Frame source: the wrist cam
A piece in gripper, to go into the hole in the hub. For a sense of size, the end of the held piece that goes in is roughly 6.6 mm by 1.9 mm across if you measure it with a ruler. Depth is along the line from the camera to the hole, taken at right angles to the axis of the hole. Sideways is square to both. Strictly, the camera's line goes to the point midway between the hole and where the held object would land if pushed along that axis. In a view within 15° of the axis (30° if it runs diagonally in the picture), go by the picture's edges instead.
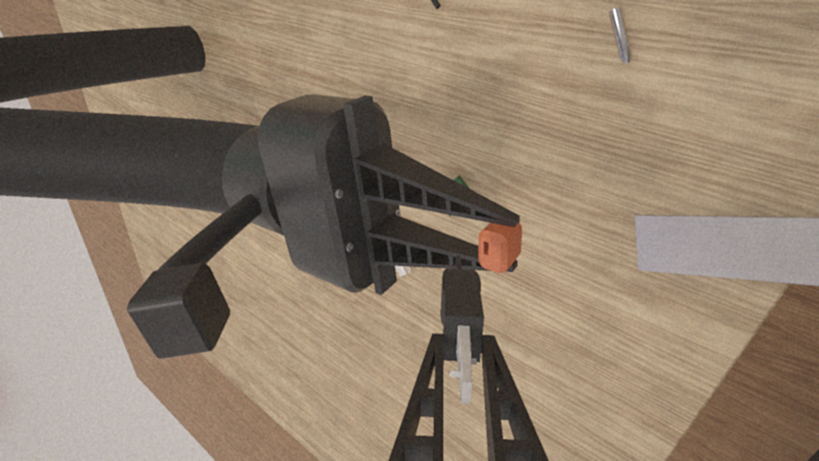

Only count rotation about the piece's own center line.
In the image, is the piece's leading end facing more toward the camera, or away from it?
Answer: Away
